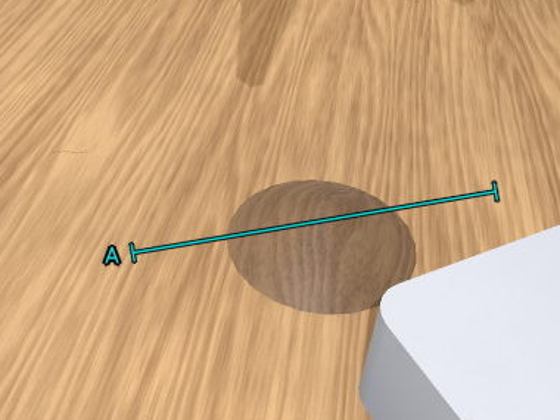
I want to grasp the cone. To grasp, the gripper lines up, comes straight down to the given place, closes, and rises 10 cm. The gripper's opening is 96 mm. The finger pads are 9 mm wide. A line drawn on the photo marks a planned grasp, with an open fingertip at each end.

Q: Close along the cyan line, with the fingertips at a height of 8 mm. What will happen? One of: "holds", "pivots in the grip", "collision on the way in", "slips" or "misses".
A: slips
